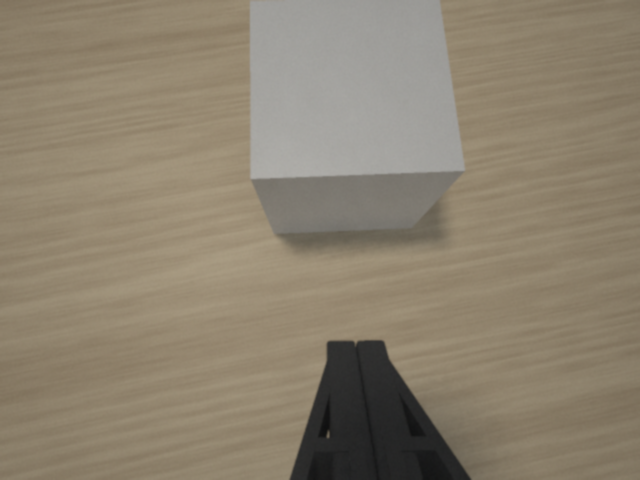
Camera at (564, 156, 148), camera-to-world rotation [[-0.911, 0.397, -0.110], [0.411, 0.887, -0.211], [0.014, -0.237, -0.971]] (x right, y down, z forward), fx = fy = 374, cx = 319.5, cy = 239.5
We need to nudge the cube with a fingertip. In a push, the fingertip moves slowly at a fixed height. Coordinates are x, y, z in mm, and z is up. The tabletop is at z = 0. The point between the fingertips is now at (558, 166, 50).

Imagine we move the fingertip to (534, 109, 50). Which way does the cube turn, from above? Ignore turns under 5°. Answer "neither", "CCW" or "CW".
neither
